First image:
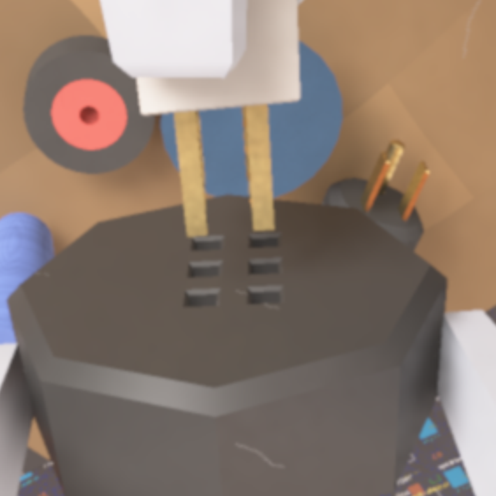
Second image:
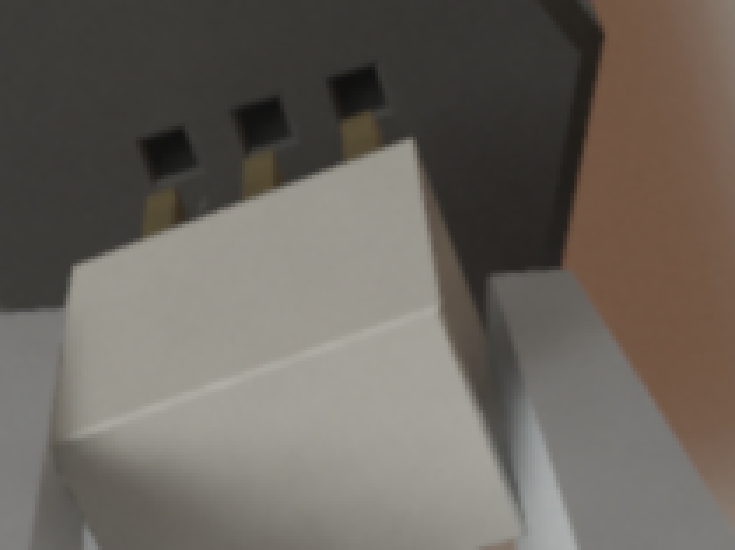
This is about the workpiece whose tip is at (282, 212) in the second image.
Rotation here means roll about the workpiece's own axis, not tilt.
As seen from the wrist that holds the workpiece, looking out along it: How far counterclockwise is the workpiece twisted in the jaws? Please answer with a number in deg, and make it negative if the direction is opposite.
18
